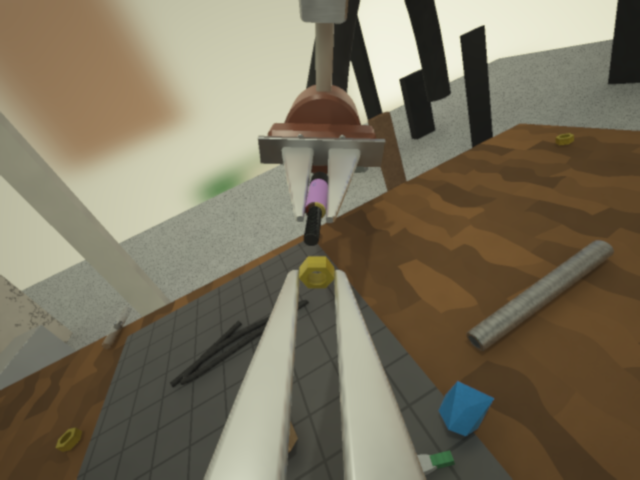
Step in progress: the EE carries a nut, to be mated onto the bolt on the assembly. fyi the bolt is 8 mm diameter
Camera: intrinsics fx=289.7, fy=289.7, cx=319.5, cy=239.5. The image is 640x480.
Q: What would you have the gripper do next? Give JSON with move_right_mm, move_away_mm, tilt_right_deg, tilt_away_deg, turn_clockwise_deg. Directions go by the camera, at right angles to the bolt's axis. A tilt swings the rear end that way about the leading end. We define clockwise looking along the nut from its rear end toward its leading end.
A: {"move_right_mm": -4.3, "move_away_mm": 2.6, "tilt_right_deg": -4, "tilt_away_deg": -3, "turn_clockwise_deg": 0}
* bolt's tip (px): [310, 240]
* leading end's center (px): [316, 266]
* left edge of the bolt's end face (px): [303, 239]
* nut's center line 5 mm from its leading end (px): [316, 275]
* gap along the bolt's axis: 21.2 mm
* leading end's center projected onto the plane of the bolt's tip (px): [320, 237]
